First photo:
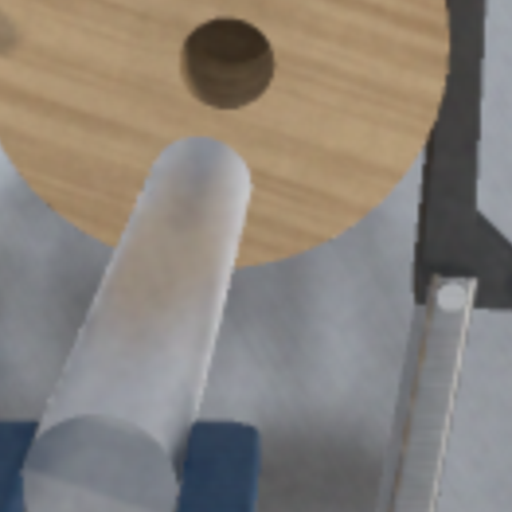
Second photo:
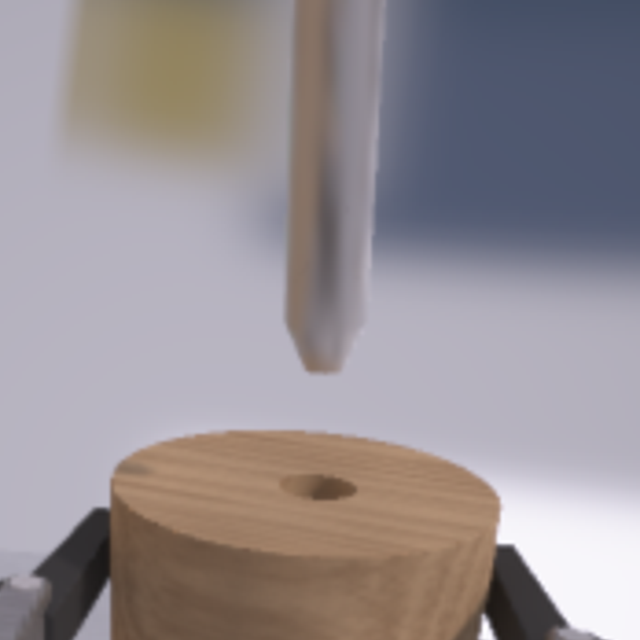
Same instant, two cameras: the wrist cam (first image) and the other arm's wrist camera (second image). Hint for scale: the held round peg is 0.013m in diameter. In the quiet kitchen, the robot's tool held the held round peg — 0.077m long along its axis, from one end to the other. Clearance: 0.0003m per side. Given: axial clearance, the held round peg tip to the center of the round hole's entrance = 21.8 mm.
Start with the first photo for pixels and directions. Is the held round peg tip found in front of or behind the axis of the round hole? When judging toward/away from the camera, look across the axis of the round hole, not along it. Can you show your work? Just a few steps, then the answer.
The first photo: tip at [206, 164], round hole at [226, 63]
The second photo: tip at [323, 370], round hole at [317, 486]
Let g be the gap along the axis, d the offset away from the first photo's camera, and s the offset to the right in the first photo
s ≈ 0.1 mm
In the first photo it looks 13.3 mm out along the axis: 0.29 g + 0.96 d = 13.3
In the second photo it looks 18.4 mm out along the axis: 0.95 g - 0.31 d - 0.04 s = 18.4
Solving: g = 21.7 mm, d = 7.3 mm
So: behind

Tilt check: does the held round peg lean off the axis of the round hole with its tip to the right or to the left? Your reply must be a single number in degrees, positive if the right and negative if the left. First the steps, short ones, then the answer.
Tip at [206, 164]
50 mm back along its center line: [148, 339]
If it were straight, that would be at [170, 340]
The difference has a component of 22.4 px to the left
At about 10.16 px/mm, that's 22.4 / 10.16 = 2.2 mm
Its tail end leans asin(2.2 / 50) = 3° that way, so its tip points to the right
So: 3

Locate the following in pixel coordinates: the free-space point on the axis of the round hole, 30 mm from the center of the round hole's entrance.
[212, 133]

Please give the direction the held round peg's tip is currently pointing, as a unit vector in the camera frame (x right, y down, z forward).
[0.04, -0.22, 0.97]

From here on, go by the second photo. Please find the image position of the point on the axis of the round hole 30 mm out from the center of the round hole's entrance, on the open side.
[333, 311]

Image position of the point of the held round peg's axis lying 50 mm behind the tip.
[337, 10]

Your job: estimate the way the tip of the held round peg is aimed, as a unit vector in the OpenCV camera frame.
[0.00, 0.93, 0.37]

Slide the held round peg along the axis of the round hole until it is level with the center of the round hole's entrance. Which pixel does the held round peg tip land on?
[312, 500]

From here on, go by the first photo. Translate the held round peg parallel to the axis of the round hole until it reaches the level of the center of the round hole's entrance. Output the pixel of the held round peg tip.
[217, 111]
